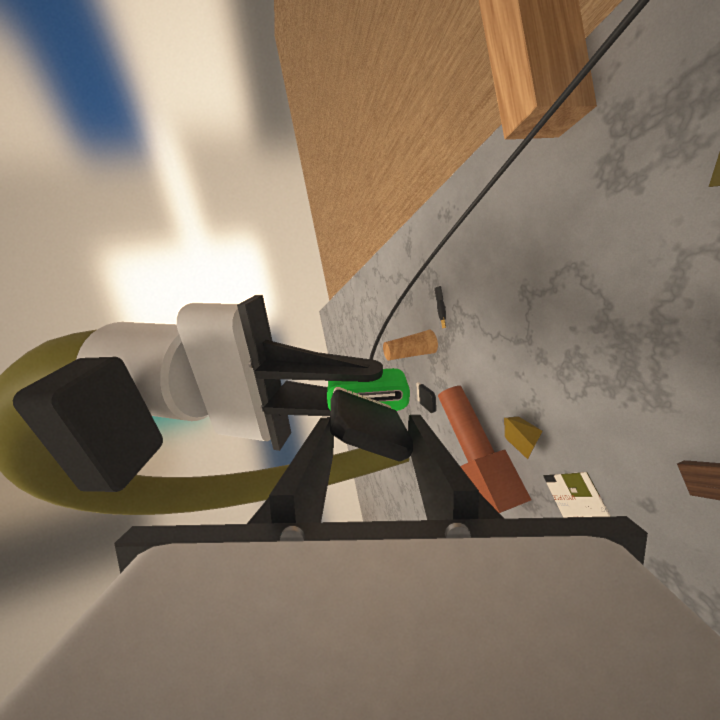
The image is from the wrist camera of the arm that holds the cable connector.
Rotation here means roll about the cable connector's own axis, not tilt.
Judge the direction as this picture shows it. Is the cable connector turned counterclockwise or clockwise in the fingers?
Clockwise
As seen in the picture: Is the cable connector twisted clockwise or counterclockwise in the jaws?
Clockwise
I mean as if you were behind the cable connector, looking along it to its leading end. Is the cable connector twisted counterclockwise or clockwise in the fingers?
Clockwise
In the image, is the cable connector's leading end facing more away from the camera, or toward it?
Away
